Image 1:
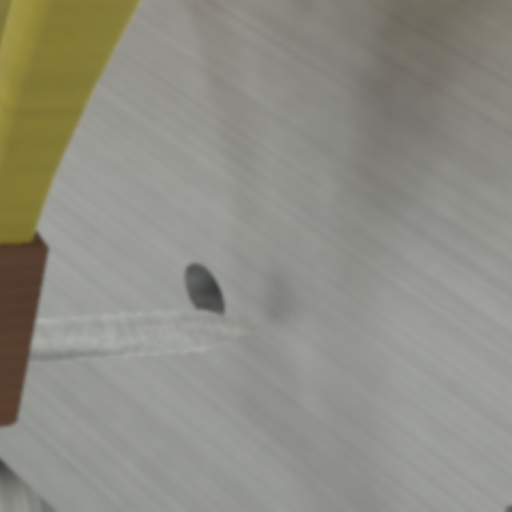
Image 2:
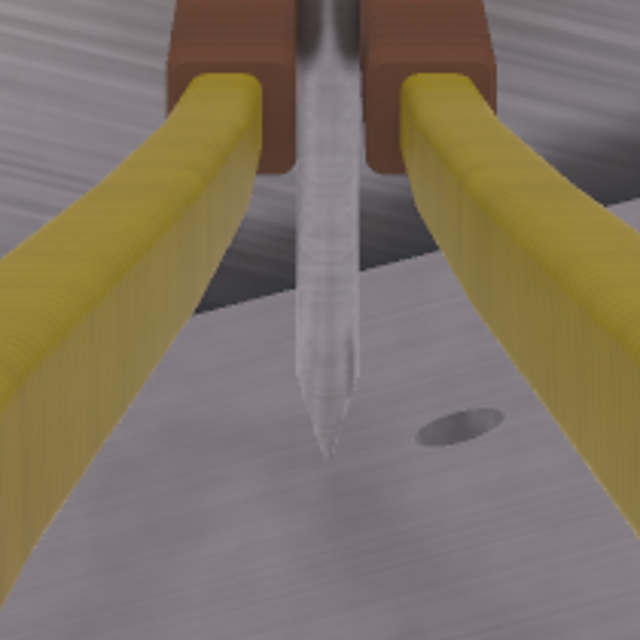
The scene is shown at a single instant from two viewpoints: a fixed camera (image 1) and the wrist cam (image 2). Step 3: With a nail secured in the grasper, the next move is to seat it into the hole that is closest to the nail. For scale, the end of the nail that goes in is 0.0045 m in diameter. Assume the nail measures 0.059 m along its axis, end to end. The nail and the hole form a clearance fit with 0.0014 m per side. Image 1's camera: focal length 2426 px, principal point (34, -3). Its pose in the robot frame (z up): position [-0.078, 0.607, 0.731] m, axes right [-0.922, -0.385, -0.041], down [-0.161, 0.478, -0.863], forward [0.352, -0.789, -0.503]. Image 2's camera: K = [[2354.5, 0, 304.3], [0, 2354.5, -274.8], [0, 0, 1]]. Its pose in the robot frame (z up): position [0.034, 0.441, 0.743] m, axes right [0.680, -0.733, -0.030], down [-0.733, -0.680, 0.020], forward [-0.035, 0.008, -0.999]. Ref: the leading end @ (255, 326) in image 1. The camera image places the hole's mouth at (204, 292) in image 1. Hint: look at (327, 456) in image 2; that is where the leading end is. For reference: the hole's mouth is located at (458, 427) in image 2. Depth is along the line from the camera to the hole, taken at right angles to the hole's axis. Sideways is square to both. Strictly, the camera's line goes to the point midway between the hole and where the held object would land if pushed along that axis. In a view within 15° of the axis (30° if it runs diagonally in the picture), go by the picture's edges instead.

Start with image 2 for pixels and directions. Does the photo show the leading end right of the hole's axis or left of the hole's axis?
Left

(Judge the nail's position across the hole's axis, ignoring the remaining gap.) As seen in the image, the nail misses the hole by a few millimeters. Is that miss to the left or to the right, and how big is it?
To the left, 10 mm

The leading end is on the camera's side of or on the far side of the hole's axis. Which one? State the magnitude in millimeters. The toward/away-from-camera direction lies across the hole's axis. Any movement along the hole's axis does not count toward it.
Camera's side, 1 mm

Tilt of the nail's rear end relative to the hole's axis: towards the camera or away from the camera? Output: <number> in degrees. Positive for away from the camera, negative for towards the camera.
-14

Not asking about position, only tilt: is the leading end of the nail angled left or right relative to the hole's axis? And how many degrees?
Left, 14°

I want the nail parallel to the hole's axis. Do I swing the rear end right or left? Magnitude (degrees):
Left, 14°

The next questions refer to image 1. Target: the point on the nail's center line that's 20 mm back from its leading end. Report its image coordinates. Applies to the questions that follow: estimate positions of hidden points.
(90, 337)

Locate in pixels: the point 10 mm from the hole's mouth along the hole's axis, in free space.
(134, 326)

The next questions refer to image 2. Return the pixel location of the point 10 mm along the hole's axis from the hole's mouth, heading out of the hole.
(424, 302)

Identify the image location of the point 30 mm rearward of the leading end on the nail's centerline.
(328, 91)

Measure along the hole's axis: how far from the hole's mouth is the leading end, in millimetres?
1 mm

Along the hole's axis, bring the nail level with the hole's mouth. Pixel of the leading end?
(330, 468)

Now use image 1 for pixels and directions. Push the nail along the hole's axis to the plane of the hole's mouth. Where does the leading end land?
(262, 323)

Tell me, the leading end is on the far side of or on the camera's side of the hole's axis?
Camera's side

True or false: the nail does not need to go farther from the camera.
False
